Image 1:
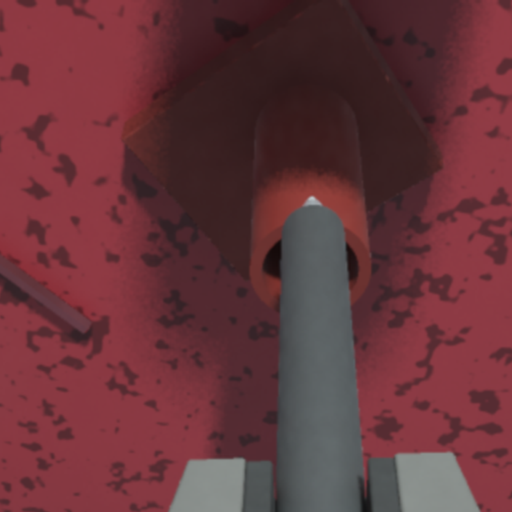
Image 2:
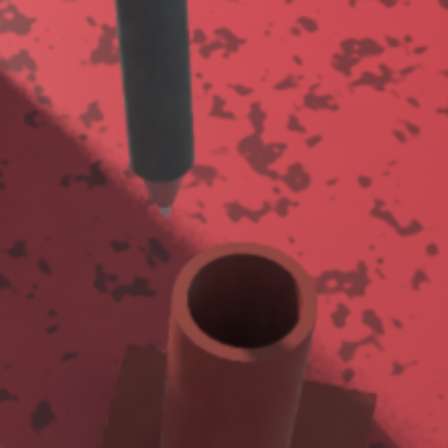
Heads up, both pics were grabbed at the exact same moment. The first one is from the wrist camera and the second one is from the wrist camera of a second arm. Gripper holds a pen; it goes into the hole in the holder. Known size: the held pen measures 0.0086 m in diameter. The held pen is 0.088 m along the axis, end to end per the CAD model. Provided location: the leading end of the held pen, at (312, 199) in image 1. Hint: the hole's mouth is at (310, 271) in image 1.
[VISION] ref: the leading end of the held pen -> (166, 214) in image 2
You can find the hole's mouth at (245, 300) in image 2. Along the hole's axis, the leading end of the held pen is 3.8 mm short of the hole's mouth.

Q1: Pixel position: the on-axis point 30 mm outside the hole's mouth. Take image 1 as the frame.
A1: (314, 401)
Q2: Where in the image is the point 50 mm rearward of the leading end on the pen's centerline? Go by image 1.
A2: (318, 407)
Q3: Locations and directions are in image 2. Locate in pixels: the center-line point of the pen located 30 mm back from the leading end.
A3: (154, 45)
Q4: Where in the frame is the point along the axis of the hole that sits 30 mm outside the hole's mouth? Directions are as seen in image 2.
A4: (266, 154)
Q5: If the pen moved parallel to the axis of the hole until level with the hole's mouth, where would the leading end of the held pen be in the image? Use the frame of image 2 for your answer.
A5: (164, 231)
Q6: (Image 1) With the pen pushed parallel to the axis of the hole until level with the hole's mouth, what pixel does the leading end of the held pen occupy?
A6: (311, 185)
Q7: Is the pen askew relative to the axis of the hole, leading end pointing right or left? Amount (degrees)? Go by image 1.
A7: Right, 0.2°
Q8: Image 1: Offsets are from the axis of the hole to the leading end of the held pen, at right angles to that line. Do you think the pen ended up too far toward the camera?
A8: Yes
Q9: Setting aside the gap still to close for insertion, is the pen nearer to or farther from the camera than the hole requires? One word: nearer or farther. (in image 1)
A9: nearer
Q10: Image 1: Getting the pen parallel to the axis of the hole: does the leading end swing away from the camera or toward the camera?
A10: Toward
